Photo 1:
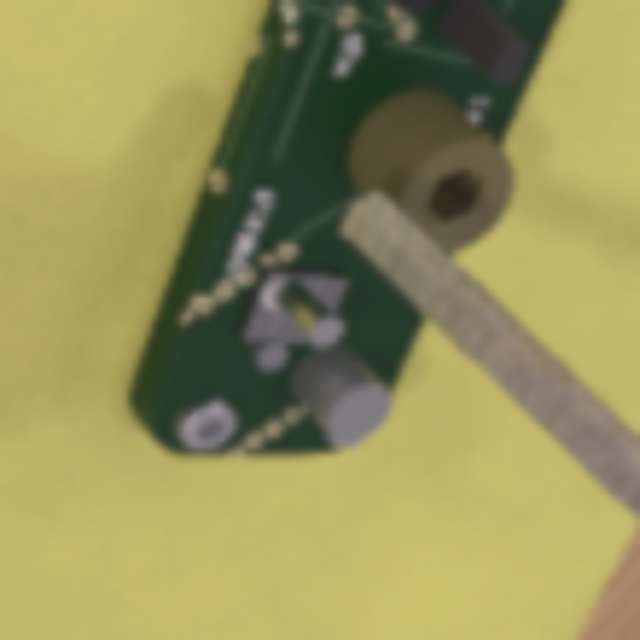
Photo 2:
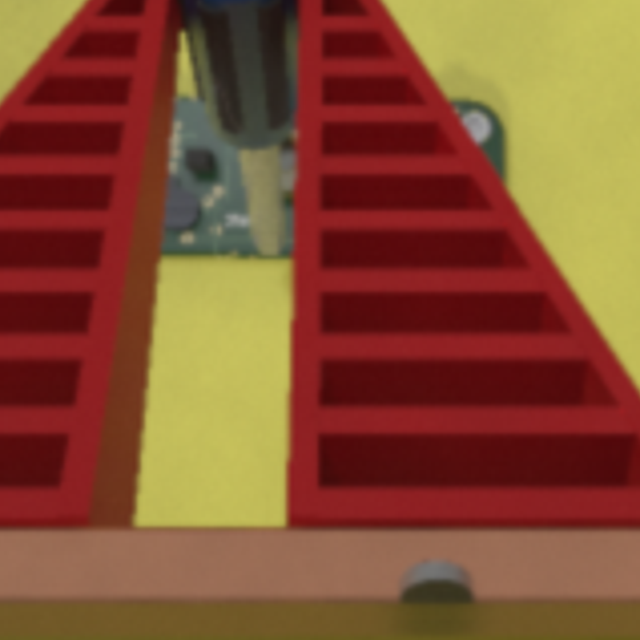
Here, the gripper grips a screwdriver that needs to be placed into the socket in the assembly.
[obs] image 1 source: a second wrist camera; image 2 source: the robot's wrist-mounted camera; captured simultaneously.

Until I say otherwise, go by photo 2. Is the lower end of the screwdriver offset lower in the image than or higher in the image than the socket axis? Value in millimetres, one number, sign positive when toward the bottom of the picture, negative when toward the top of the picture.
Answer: 15.6

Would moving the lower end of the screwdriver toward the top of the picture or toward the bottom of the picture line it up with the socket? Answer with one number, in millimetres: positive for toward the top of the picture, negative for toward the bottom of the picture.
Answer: 15.6

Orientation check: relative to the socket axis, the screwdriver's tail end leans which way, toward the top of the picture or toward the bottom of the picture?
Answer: Up

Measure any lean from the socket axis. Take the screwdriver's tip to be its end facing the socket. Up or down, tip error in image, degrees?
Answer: Down 9.2°

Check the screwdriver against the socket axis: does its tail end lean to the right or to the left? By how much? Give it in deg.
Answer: 4.1° right

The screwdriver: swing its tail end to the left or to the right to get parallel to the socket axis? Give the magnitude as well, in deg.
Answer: 4.1° left

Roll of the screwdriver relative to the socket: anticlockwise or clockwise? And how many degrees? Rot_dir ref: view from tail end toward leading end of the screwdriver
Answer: Unclear from this view: probably between 2.0° clockwise and 27.0° anticlockwise. A closer look or another angle would help.
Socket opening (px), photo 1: (458, 198)
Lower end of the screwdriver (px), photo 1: (363, 213)
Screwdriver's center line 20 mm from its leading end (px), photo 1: (524, 368)
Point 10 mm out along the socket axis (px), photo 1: (523, 263)
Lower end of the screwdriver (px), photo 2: (270, 240)
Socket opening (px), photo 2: (281, 153)
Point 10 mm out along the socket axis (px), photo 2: (275, 142)
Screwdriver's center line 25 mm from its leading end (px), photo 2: (264, 193)
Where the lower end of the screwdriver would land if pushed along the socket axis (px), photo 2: (274, 245)
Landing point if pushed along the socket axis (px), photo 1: (325, 174)
